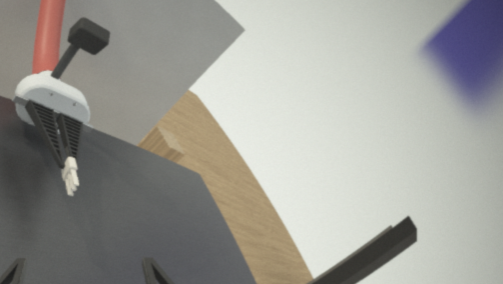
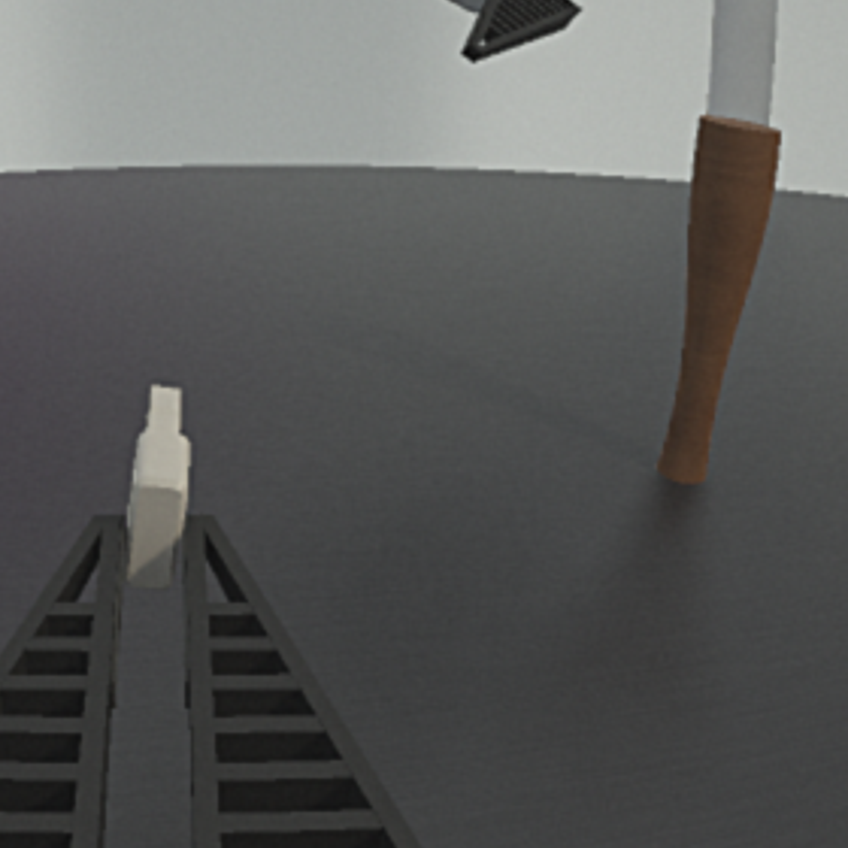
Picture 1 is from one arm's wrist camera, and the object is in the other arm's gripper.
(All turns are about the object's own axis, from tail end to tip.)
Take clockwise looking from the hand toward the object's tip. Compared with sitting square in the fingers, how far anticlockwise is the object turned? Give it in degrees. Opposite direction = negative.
-8

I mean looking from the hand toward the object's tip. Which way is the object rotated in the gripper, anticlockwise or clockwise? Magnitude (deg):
Clockwise, 8°

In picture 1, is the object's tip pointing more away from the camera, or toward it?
Toward
